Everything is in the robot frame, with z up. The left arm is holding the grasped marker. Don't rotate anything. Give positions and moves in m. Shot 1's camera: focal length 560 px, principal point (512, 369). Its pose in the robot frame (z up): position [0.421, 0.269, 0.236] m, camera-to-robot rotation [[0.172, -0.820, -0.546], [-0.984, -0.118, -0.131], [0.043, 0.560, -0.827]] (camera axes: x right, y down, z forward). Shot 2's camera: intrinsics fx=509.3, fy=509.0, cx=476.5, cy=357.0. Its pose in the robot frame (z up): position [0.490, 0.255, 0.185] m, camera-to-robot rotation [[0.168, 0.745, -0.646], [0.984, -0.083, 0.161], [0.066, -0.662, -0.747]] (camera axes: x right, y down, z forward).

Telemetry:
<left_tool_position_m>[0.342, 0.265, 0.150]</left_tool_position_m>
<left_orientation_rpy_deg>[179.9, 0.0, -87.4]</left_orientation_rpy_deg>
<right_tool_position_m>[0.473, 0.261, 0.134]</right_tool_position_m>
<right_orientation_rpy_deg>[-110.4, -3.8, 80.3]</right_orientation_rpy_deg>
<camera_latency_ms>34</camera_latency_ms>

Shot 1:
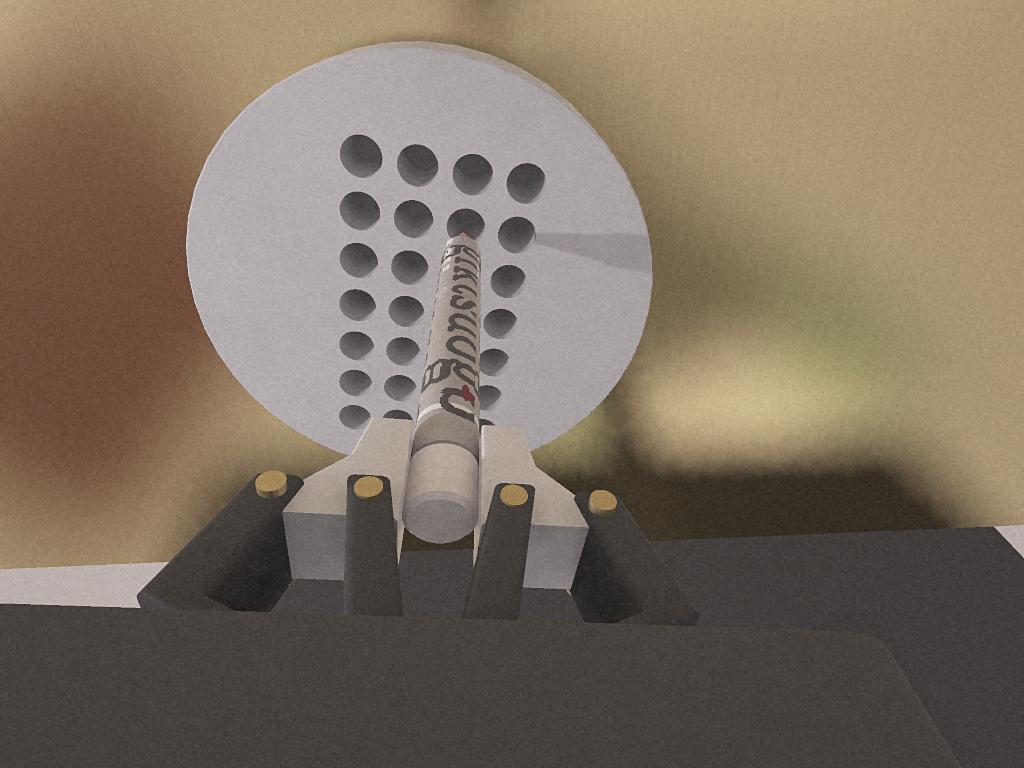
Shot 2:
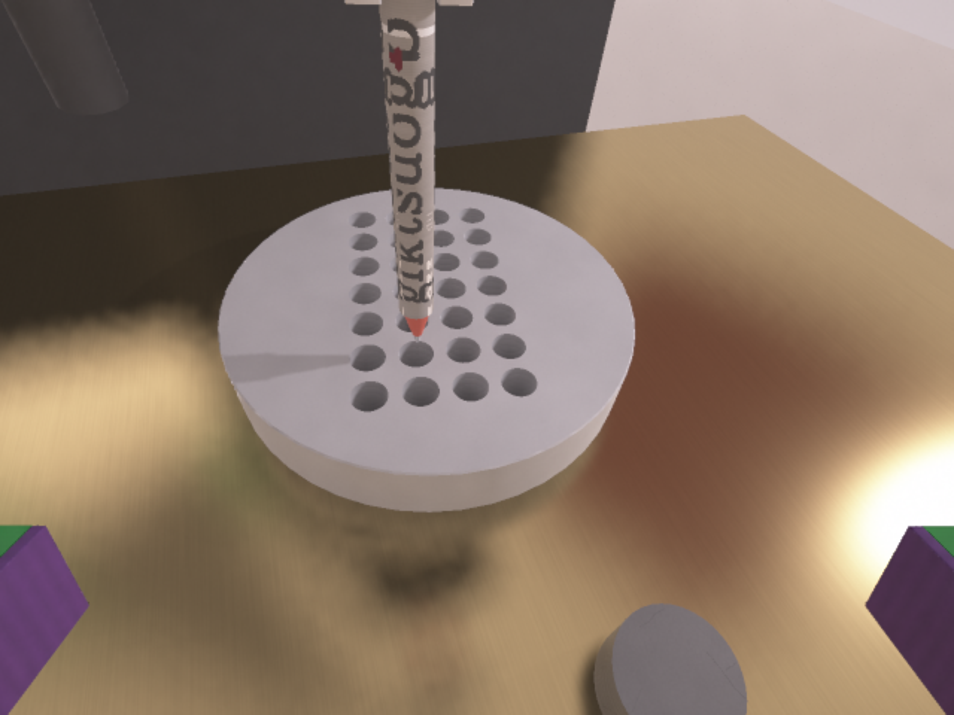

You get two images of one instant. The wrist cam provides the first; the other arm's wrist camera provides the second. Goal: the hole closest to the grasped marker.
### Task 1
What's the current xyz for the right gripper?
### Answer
[0.473, 0.261, 0.134]

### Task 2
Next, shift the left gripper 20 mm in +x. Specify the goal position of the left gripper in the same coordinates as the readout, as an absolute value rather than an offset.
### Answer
[0.362, 0.265, 0.150]

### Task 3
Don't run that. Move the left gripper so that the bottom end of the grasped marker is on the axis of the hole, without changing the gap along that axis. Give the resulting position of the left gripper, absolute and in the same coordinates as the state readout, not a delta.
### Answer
[0.342, 0.264, 0.150]
